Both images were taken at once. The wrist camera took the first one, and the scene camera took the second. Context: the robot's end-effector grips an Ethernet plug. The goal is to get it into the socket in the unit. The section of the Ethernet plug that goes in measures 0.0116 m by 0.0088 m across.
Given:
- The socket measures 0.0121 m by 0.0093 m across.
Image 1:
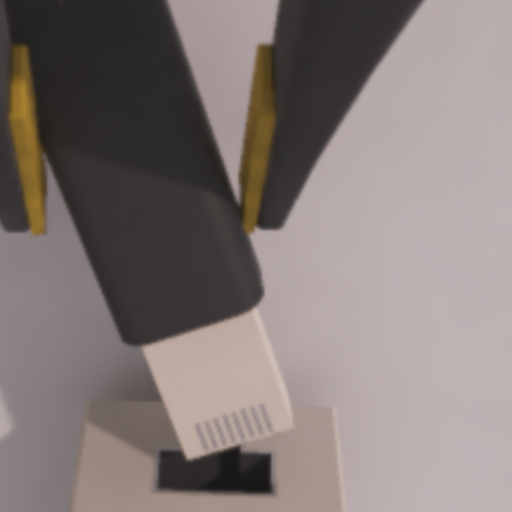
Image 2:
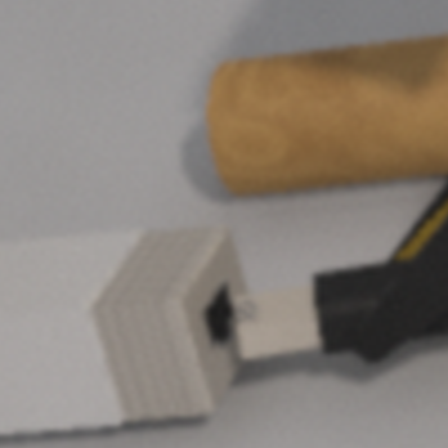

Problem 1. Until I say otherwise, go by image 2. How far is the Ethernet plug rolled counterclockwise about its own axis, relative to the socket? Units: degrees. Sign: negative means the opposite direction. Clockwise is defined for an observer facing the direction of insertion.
+3
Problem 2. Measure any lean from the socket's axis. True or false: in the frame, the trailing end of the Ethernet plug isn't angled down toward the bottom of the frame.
True
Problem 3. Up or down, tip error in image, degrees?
Down 5°
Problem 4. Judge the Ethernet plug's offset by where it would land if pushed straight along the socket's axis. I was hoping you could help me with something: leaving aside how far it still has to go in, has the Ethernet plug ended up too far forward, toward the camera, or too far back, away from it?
forward
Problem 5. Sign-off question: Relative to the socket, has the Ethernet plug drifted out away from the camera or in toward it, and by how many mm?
In toward the camera, 1.2 mm
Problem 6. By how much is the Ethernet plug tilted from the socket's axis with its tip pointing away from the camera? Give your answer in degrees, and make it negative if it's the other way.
-21
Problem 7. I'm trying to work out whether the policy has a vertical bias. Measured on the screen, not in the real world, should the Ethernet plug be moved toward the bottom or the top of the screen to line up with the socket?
Top
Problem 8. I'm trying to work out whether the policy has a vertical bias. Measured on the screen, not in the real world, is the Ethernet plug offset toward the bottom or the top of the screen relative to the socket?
Bottom
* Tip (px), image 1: (239, 430)
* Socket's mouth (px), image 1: (214, 471)
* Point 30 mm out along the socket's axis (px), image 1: (224, 219)
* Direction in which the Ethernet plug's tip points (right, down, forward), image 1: [0.34, 0.82, 0.46]
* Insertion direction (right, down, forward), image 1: [0.00, 0.81, 0.59]
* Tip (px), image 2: (237, 327)
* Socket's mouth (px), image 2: (219, 313)
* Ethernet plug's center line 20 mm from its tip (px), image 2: (344, 310)
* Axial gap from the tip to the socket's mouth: 4.2 mm
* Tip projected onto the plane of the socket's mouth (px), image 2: (217, 329)
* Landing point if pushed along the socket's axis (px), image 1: (237, 461)
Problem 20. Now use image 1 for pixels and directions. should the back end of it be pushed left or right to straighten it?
right
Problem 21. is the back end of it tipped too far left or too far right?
left
